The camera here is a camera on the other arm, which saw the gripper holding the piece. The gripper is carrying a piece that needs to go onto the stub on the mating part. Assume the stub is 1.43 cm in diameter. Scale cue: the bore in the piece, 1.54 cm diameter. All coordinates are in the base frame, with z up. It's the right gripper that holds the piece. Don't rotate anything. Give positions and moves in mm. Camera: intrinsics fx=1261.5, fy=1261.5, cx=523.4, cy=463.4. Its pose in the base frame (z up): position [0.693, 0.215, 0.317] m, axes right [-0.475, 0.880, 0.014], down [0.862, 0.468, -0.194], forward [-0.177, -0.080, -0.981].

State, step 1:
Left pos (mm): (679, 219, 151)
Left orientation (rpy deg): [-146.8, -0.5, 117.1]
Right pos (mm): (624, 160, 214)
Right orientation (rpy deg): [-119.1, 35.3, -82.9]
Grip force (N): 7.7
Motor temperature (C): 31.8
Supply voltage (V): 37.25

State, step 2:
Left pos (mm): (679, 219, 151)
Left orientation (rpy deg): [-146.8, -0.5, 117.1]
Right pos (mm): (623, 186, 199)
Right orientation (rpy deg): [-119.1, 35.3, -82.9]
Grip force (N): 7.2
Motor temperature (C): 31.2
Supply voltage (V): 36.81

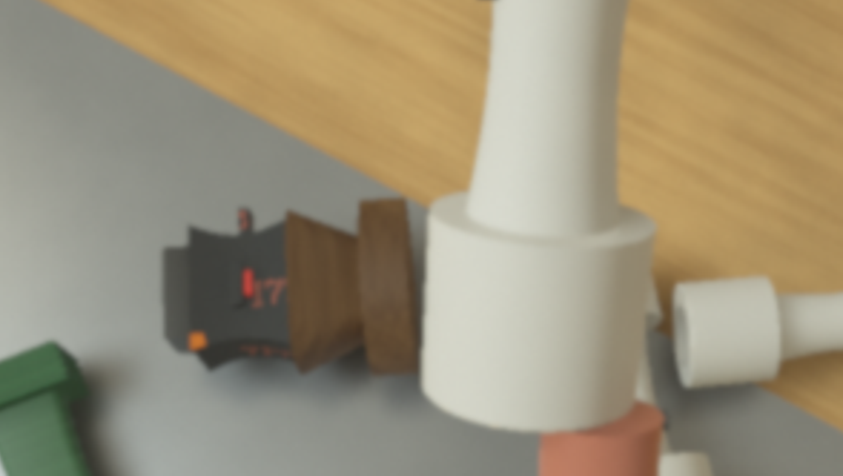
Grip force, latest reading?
7.2 N

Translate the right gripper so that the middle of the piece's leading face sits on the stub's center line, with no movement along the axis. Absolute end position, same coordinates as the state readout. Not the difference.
(622, 195, 203)

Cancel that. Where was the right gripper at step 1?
(624, 160, 214)
